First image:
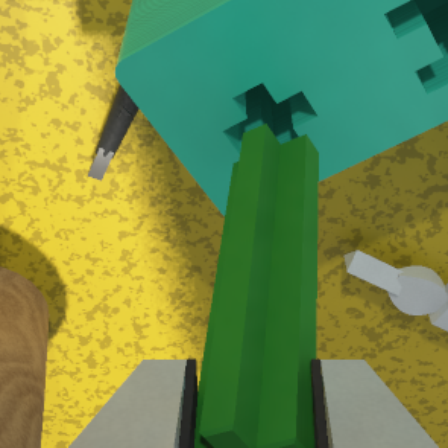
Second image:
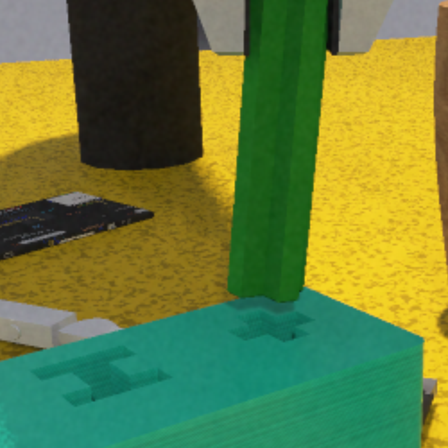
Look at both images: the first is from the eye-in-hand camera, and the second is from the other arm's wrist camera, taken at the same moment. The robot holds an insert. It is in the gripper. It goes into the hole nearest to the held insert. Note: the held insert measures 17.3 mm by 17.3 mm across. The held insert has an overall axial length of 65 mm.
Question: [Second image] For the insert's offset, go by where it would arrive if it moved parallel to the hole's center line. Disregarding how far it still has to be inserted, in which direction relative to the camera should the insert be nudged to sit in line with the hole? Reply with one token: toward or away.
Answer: toward
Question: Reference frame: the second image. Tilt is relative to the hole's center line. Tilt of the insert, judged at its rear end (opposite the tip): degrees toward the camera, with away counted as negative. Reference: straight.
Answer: -5°
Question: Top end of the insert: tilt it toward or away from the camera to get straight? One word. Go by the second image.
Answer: toward
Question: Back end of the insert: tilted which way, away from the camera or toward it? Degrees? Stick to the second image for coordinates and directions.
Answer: Away from the camera, 5°
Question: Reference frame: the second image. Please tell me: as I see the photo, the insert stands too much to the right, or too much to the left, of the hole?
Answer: Too much to the left
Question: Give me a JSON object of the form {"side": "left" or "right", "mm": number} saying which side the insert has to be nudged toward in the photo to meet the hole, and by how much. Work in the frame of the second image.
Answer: {"side": "right", "mm": 1}
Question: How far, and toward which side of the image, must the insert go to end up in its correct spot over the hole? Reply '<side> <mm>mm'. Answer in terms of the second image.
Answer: right 1mm
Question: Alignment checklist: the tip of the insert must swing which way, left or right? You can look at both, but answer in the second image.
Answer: right
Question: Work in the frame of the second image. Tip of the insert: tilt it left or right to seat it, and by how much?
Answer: Right by 6°
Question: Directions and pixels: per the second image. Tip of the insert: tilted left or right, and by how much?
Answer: Left by 6°
